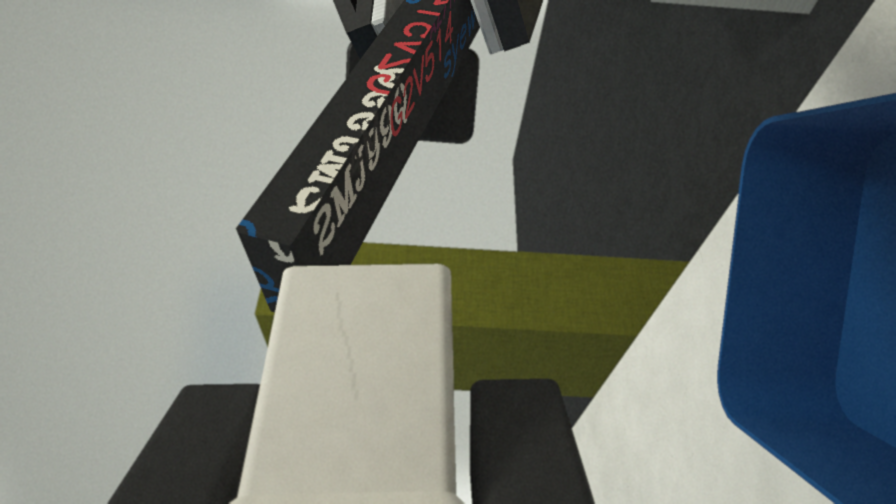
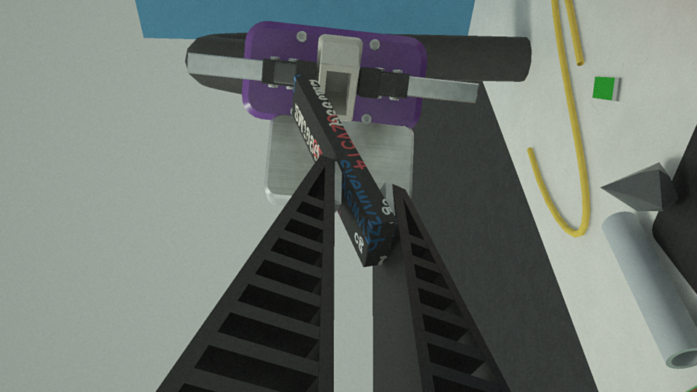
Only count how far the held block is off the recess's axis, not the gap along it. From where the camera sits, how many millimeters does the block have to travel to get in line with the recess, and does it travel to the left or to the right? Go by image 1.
11 mm, to the right
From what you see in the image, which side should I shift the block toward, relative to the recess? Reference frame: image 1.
The right
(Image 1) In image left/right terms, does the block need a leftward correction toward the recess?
No
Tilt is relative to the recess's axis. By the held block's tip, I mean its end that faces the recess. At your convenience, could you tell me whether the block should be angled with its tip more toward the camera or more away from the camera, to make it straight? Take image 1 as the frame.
Toward
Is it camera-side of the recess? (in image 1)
No.
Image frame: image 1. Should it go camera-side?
Yes.
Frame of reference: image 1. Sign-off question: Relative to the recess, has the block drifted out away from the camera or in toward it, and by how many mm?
Out away from the camera, 7 mm
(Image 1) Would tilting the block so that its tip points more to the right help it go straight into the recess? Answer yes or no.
yes
